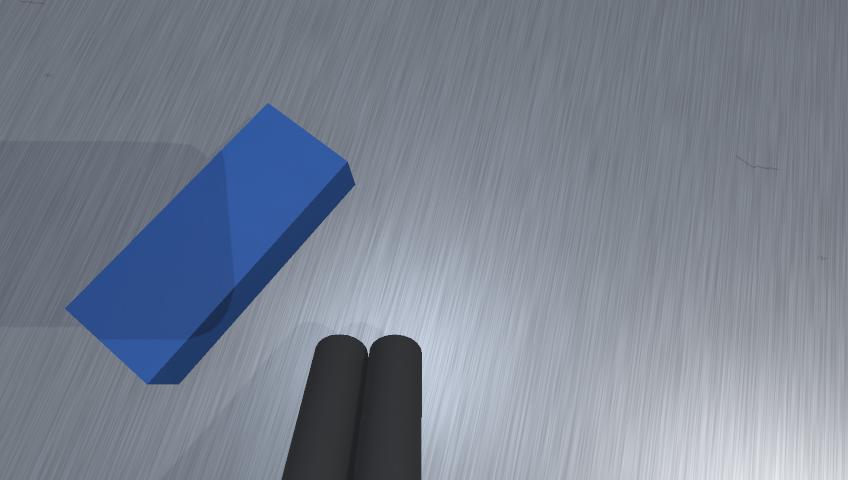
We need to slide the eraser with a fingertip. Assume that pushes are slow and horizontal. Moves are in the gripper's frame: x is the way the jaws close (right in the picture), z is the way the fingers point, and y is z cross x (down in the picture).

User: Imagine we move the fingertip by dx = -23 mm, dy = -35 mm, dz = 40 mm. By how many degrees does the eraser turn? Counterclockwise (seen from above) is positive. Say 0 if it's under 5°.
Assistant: 44
